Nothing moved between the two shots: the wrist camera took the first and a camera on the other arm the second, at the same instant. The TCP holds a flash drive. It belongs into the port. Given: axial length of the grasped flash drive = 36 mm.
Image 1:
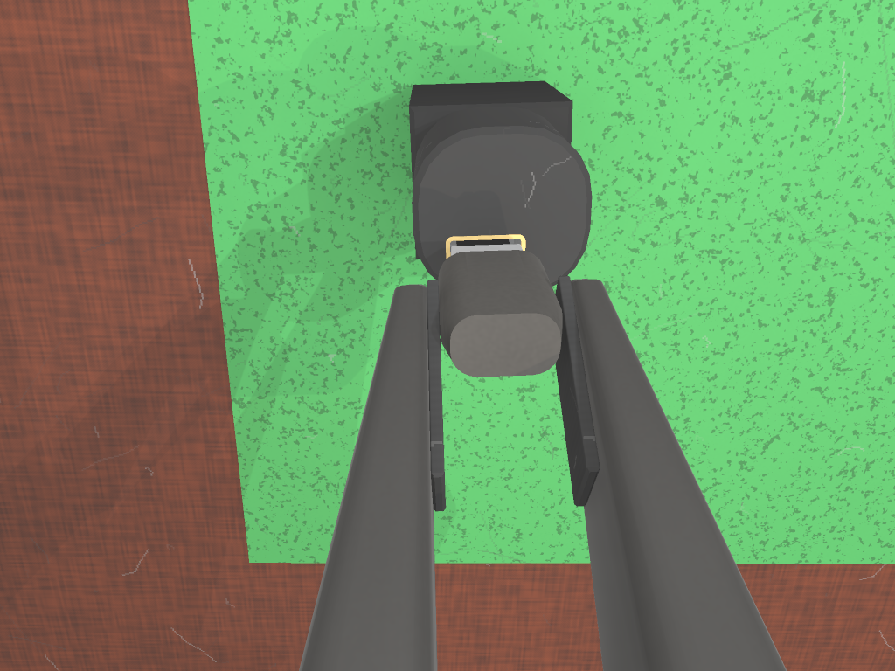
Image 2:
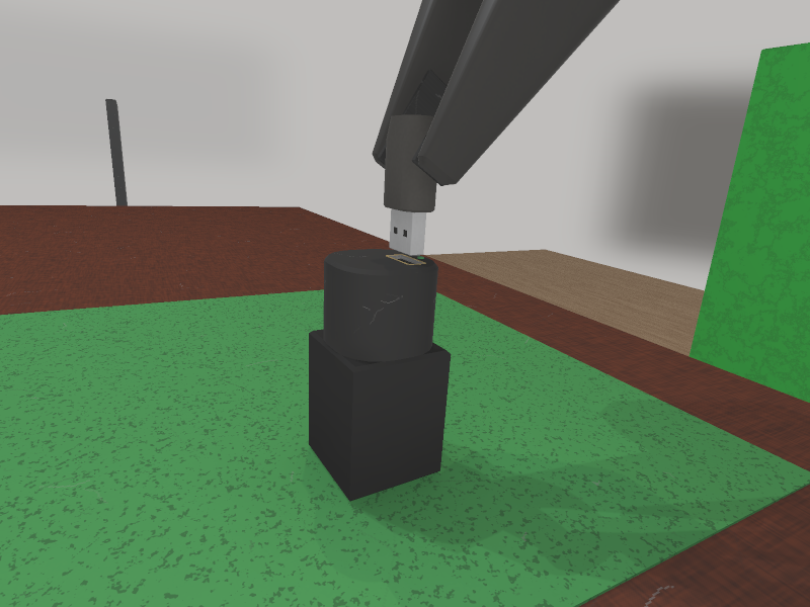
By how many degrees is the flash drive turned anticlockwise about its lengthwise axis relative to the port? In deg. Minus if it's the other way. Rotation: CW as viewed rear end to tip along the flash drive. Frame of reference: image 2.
0.0
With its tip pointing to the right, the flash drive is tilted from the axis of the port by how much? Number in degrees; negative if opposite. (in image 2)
0.0
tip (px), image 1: (486, 257)
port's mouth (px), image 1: (485, 253)
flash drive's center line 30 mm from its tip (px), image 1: (501, 326)
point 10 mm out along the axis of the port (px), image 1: (489, 272)
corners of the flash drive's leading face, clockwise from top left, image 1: (450, 245), (520, 243), (520, 268), (451, 270)
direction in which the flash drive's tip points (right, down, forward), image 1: [-0.02, -0.41, 0.91]
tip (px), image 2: (405, 251)
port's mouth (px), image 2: (405, 259)
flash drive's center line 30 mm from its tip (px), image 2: (412, 141)
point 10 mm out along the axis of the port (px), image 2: (407, 224)
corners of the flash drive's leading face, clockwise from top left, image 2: (388, 248), (401, 247), (424, 255), (410, 255)
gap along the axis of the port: 0.002 m
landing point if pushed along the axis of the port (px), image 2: (405, 259)
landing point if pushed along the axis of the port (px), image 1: (485, 252)
